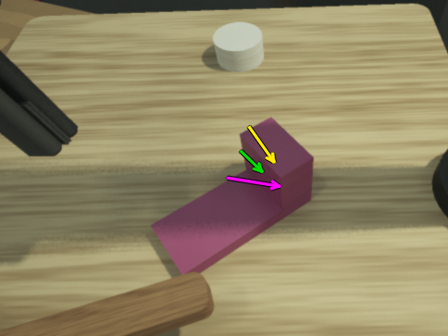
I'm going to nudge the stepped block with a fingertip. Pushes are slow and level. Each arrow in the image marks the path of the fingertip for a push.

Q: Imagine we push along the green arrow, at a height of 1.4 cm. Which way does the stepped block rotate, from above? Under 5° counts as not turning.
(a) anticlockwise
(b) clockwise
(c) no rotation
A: b
